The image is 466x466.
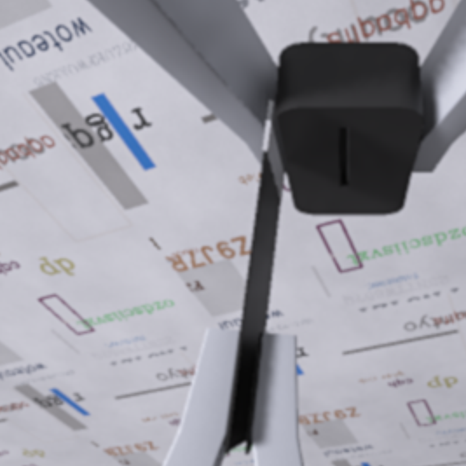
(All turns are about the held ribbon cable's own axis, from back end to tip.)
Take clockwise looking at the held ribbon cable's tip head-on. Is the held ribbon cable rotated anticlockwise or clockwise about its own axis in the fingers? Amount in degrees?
Clockwise, 7°
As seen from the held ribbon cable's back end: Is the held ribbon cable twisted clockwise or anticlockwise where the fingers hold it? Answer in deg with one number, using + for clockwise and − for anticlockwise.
-7
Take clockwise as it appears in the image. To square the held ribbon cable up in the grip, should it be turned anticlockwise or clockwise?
Clockwise
